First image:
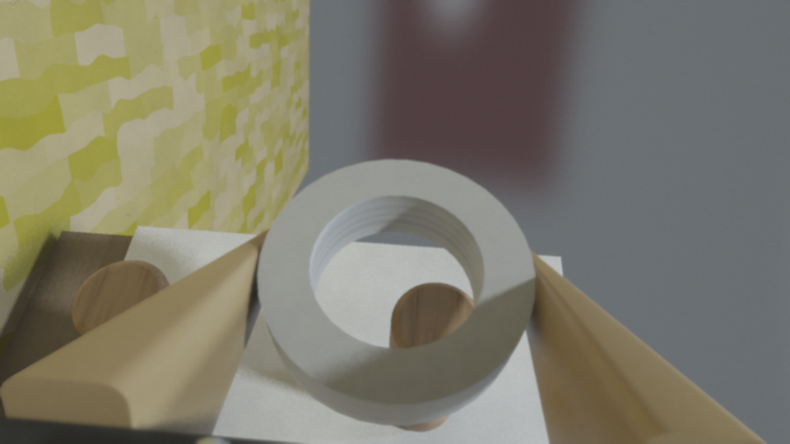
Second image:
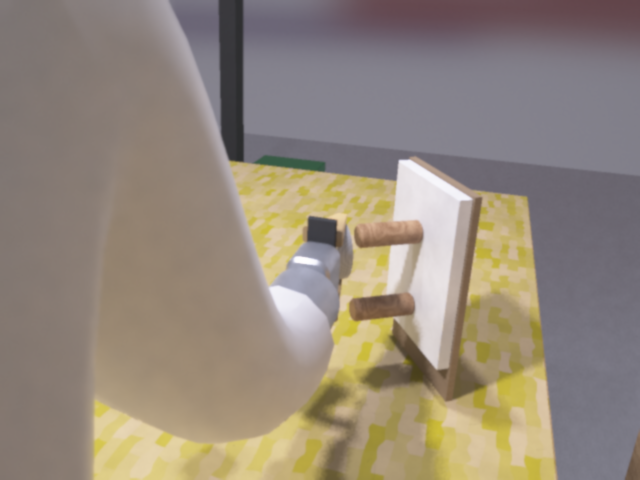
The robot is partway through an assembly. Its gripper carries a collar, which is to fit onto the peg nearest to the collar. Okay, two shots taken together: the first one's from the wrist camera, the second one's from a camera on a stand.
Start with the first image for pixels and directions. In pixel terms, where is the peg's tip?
(438, 320)
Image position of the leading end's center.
(394, 297)
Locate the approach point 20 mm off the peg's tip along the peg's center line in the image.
(447, 281)
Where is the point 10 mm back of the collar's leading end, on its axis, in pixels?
(396, 276)
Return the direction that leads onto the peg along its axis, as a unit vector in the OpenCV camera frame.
[-0.04, 0.56, 0.83]
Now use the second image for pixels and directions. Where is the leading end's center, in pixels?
(343, 248)
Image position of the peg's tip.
(357, 236)
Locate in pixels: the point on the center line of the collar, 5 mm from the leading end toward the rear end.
(338, 249)
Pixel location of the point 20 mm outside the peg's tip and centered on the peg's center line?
(337, 237)
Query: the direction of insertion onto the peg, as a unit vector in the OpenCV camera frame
[0.95, -0.07, 0.29]
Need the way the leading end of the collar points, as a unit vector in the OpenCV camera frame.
[0.95, -0.07, 0.29]
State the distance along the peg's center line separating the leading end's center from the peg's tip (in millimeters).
14.0 mm
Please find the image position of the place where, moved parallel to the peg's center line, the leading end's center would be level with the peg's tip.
(357, 247)
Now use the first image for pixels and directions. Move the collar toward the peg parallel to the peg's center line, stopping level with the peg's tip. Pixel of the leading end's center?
(392, 323)
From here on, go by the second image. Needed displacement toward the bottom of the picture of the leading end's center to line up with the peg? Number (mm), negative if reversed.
-10.7
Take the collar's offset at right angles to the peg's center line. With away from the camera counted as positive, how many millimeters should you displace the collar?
-2.8 mm
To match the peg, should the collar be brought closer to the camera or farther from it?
Closer
